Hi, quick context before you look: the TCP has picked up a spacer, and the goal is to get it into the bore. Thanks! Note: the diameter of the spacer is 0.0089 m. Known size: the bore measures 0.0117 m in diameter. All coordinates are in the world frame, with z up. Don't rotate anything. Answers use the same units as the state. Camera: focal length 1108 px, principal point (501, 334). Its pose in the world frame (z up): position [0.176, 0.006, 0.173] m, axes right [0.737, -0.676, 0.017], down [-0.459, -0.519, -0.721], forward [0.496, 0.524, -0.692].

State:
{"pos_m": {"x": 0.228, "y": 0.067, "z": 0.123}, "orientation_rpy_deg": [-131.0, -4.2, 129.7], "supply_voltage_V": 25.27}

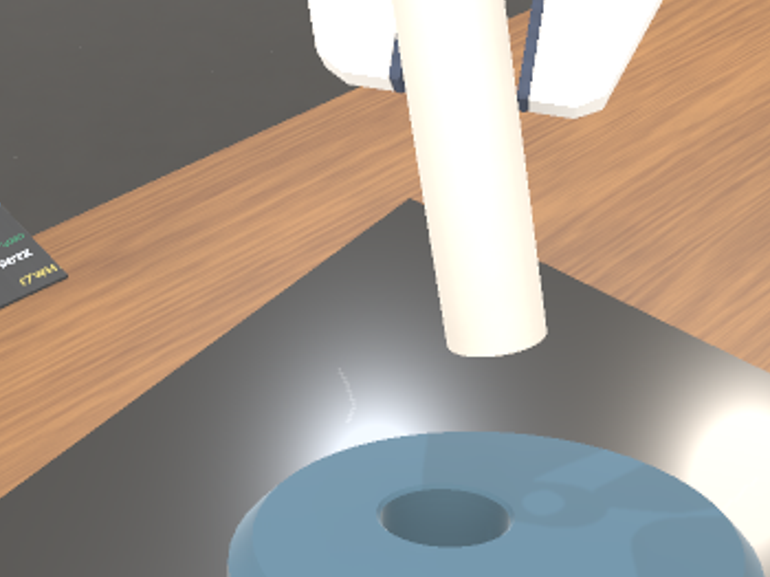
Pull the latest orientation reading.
[-131.0, -4.2, 129.7]

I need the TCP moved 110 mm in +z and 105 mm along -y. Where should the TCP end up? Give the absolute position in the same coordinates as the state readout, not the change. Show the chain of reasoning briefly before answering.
Now at {"x": 0.228, "y": 0.067, "z": 0.123}
Move by {"x": 0.000, "y": -0.105, "z": 0.110}
x: 0.228 + 0.000 = 0.228
y: 0.067 - 0.105 = -0.038
z: 0.123 + 0.110 = 0.233
Answer: {"x": 0.228, "y": -0.038, "z": 0.233}
